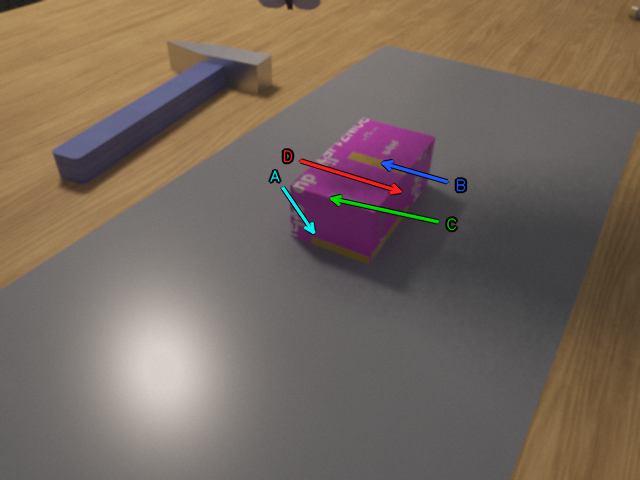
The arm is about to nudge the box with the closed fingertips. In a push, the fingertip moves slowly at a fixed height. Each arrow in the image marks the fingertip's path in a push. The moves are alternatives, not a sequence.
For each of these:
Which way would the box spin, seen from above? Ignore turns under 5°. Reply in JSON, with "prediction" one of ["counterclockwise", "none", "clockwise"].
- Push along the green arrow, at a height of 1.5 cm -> {"prediction": "clockwise"}
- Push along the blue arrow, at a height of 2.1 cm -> {"prediction": "counterclockwise"}
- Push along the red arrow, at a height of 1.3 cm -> {"prediction": "clockwise"}
